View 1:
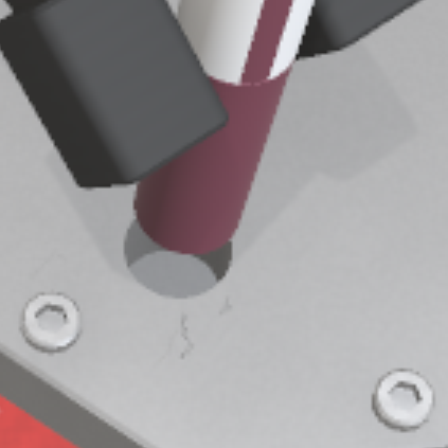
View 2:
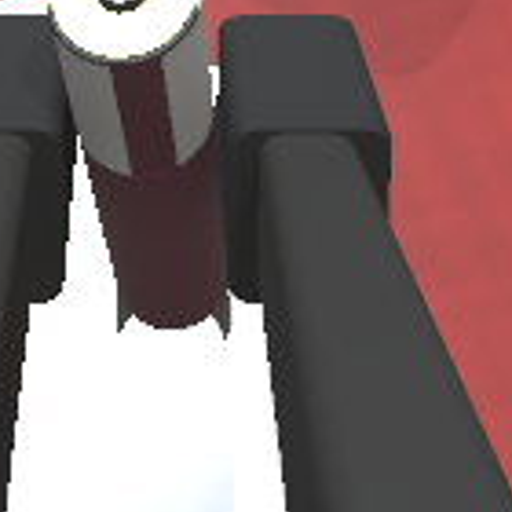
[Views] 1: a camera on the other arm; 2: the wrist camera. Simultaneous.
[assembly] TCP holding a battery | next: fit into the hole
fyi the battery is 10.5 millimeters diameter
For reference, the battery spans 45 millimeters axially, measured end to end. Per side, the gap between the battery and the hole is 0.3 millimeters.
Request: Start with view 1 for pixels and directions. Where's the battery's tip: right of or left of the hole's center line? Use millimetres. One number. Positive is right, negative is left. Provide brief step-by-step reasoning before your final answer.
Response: Leading end at [186, 209], hole at [178, 249]
Gap along the axis ≈ 8.7 mm
Pushed straight in, it lands at [180, 249]
Its miss has a component of 2.2 px right
Scale that way ≈ 9.87 px/mm
Offset = 2.2 / 9.87 = 0.2 mm
So: 0.2
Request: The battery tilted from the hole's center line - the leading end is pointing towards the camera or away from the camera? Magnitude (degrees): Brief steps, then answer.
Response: If it were straight, the battery would be seen about 28° from end-on
It's seen about 32° from end-on
Its top leans 32 - 28 = 4° away from the camera, so its leading end points towards the camera
So: Towards, 4 degrees
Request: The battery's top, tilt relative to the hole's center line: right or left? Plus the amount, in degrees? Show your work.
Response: Leading end at [186, 209]
30 mm back along its center line: [239, 23]
If it were straight, that would be at [215, 39]
The difference has a component of 21.7 px right
At about 12.11 px/mm, that's 21.7 / 12.11 = 1.8 mm
Its top leans asin(1.8 / 30) = 3° that way, so its leading end points left
So: Right, 3 degrees
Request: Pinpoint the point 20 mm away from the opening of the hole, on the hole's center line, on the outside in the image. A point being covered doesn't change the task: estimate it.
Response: [194, 151]
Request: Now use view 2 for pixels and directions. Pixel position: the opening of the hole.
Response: [173, 310]
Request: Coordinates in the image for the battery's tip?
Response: [172, 269]
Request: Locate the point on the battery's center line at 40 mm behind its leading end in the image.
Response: [129, 24]
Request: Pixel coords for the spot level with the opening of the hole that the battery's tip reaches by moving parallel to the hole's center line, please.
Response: [171, 309]
